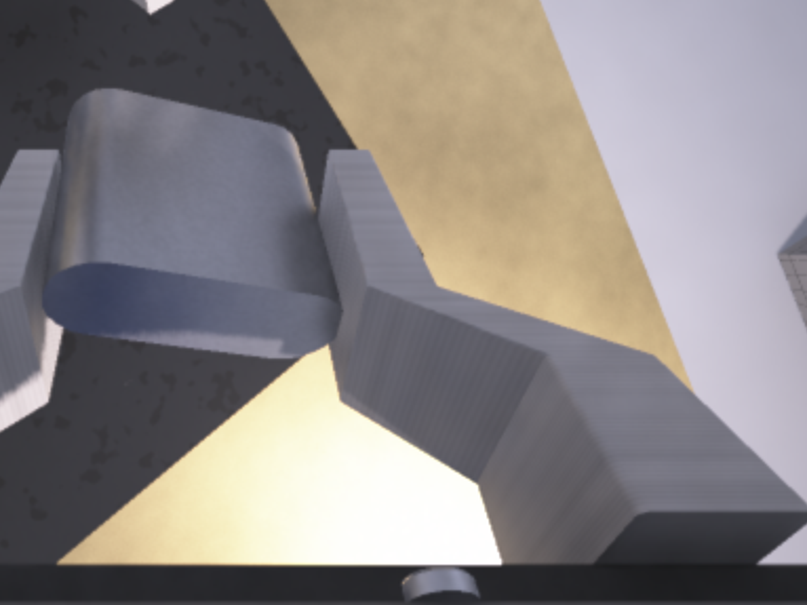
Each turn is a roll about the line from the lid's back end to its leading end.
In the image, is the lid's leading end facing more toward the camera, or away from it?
away
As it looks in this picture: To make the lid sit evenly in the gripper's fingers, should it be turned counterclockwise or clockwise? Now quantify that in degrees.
counterclockwise, 18.1°
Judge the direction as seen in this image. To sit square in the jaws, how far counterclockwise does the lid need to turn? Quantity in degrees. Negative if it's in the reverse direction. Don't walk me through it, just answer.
18.1
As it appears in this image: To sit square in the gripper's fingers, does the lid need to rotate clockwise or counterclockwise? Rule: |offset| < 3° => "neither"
counterclockwise
